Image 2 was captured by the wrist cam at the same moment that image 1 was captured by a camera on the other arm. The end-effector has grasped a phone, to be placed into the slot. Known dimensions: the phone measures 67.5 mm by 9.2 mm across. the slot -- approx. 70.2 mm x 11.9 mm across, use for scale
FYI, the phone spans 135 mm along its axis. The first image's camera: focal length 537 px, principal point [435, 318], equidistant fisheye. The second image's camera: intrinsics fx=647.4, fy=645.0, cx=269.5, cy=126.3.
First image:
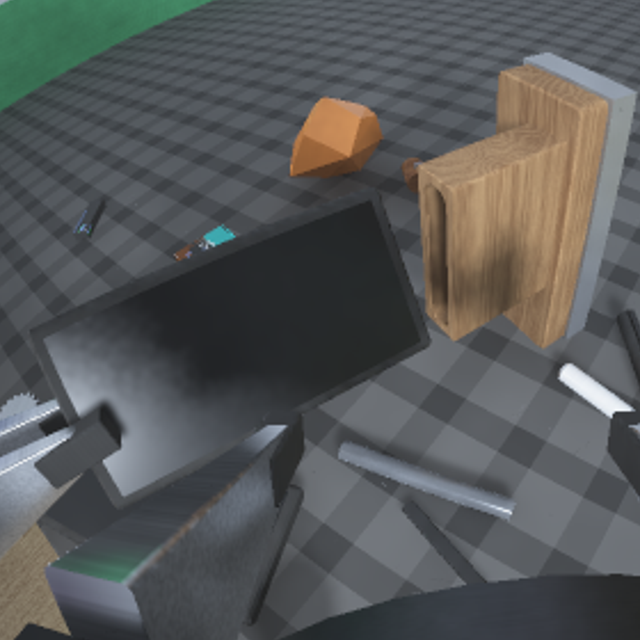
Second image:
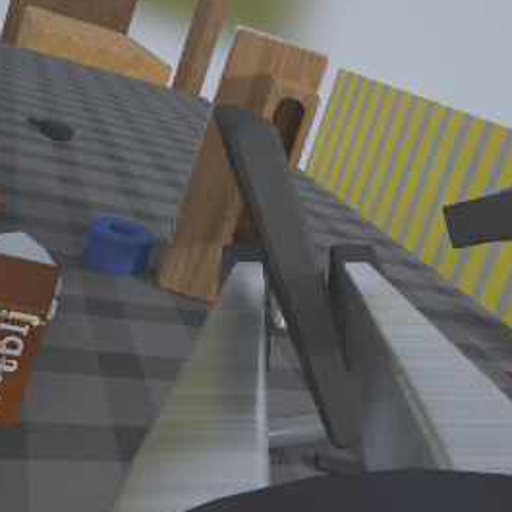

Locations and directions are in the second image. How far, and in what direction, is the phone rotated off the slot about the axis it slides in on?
36 degrees counterclockwise
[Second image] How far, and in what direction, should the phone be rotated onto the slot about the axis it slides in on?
36 degrees clockwise
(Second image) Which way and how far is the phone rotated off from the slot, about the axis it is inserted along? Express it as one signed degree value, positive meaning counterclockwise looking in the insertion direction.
+36°
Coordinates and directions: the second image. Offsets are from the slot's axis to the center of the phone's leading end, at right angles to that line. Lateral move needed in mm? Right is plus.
8 mm
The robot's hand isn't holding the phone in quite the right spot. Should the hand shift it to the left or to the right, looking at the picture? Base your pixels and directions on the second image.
It should shift it to the right.
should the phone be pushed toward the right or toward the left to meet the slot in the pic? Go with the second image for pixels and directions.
toward the right
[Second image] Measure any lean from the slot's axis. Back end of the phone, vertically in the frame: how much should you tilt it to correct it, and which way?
5°, down
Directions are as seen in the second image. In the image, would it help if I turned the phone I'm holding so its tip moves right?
Yes
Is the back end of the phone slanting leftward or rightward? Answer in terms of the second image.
It slants rightward.
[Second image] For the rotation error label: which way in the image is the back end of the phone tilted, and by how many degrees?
Right, 4°
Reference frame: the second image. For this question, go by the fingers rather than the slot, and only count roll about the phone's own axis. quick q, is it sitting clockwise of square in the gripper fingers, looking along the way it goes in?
no
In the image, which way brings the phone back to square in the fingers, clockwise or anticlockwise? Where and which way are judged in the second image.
clockwise
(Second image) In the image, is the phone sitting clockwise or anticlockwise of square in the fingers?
anticlockwise
